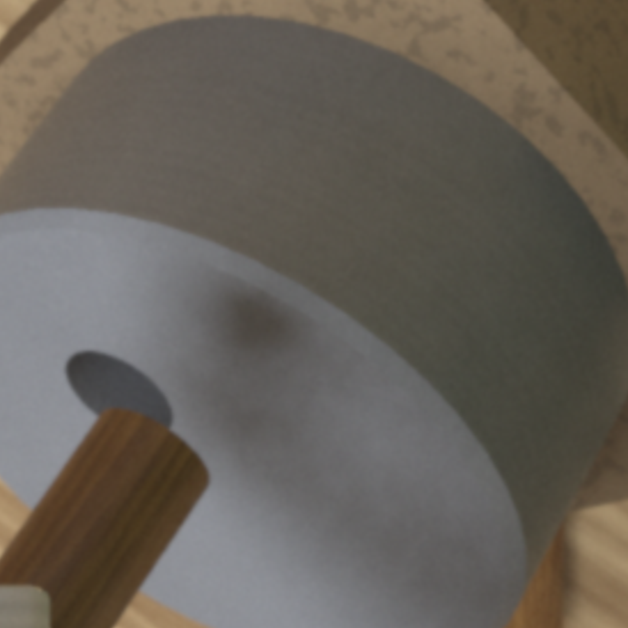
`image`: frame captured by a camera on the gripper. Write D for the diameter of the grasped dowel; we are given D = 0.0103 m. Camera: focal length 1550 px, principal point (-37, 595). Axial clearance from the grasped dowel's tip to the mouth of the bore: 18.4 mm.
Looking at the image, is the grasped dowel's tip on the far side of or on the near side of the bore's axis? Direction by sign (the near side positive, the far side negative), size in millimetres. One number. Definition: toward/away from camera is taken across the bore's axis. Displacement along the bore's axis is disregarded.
28
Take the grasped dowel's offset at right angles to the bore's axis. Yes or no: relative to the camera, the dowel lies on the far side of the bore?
No
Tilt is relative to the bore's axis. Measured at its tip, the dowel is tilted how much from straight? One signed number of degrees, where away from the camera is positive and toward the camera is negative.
-5°
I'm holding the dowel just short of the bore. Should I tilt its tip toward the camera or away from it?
Away from the camera.
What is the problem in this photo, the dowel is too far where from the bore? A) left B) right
B
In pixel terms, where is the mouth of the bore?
(118, 394)
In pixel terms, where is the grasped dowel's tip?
(153, 451)
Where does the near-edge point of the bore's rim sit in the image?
(135, 367)
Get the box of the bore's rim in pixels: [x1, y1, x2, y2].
[65, 350, 173, 436]
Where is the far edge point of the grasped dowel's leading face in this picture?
(138, 471)
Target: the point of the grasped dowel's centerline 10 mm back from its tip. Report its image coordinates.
(85, 549)
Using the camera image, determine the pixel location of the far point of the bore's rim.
(102, 419)
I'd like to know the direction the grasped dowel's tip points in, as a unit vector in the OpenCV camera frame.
[0.56, -0.79, 0.26]
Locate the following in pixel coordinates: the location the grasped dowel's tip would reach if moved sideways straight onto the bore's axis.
(23, 534)
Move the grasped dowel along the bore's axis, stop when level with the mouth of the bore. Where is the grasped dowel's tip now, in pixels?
(261, 287)
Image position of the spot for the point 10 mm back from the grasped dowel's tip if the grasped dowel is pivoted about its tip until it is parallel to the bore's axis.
(90, 547)
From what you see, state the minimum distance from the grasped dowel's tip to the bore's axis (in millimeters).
29
